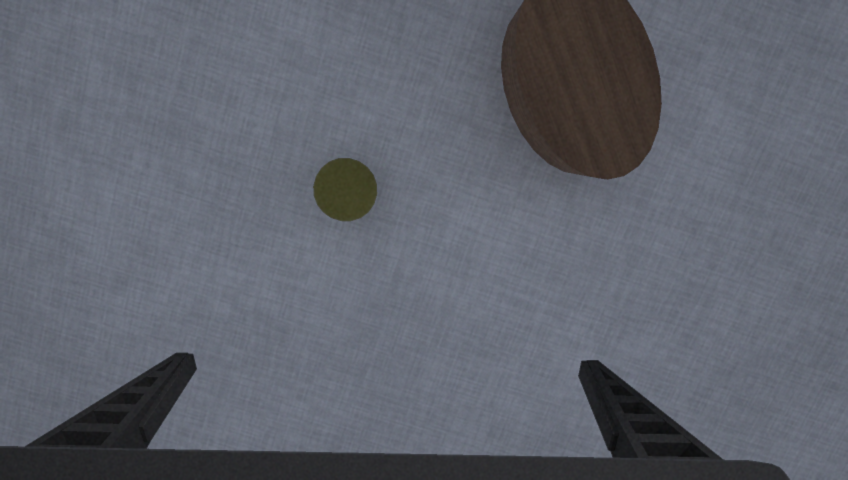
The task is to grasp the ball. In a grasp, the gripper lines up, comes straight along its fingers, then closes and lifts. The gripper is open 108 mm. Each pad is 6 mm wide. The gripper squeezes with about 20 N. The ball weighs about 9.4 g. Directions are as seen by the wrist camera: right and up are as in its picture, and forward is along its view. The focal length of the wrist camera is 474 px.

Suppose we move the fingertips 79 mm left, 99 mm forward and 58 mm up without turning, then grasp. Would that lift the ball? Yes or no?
No
